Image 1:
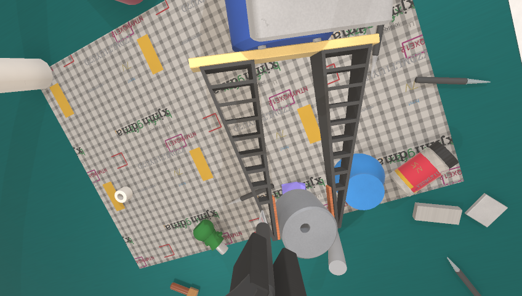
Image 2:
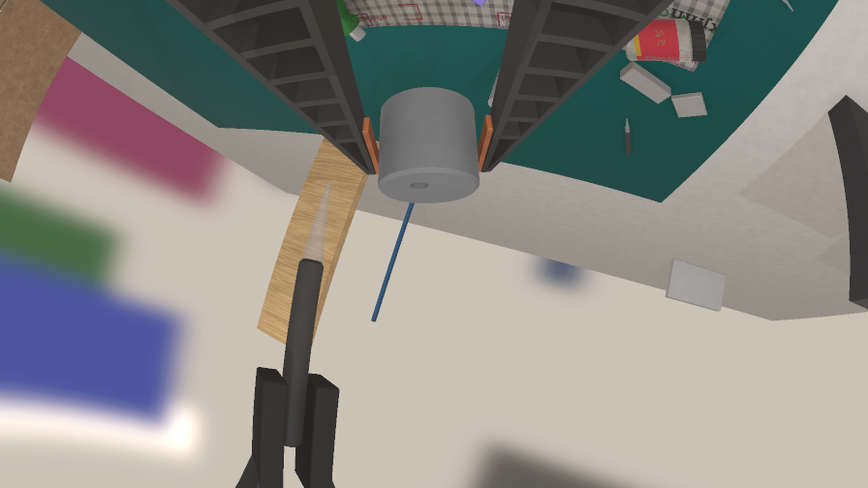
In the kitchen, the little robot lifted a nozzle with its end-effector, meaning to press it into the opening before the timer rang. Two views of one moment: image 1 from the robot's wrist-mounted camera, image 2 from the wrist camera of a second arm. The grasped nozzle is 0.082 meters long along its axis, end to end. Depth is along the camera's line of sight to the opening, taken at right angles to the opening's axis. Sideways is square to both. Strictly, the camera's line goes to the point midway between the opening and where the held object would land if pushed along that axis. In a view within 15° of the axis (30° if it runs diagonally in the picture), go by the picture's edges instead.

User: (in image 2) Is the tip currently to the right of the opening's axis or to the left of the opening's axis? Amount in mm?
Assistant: Left, 30.9 mm
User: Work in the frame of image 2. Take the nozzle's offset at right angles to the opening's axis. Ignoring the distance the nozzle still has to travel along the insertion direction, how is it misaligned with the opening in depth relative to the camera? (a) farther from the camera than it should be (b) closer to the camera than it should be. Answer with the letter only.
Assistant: b
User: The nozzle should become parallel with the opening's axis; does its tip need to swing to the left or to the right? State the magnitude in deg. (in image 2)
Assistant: Left, 9°
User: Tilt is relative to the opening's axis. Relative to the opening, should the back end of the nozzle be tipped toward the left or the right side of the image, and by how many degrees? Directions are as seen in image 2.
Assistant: Toward the right side, 9 degrees
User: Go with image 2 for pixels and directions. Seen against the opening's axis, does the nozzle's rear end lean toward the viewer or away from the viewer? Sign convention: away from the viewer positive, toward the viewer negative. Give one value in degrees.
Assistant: -4
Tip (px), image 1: (262,211)
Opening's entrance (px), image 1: (305,228)
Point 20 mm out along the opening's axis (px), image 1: (315,244)
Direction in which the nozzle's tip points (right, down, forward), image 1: [0.02, -0.15, 0.99]
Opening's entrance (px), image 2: (419,185)
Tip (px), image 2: (329,182)
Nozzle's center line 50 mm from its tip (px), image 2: (298,343)
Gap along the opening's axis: 5.1 mm
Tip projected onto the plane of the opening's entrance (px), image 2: (330,167)
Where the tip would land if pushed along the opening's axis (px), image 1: (261,207)
